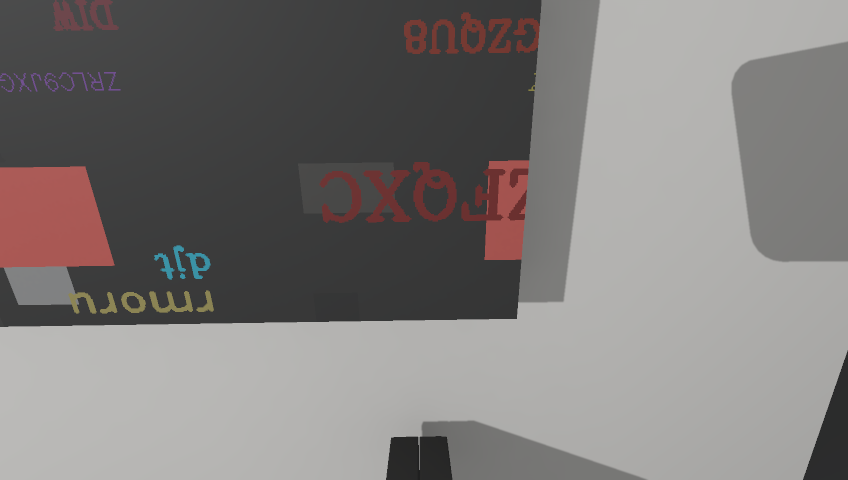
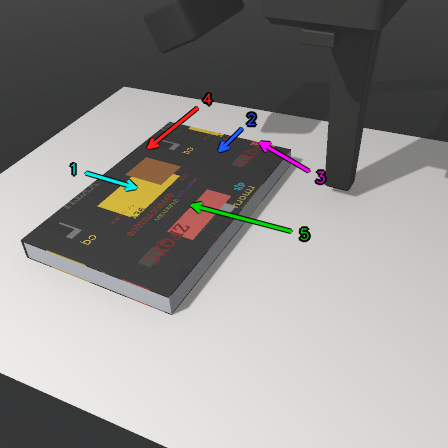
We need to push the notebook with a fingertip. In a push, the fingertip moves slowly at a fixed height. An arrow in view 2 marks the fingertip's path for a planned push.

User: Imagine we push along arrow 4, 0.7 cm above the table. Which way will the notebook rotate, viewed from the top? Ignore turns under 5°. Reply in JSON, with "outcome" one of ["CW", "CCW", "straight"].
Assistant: {"outcome": "CCW"}
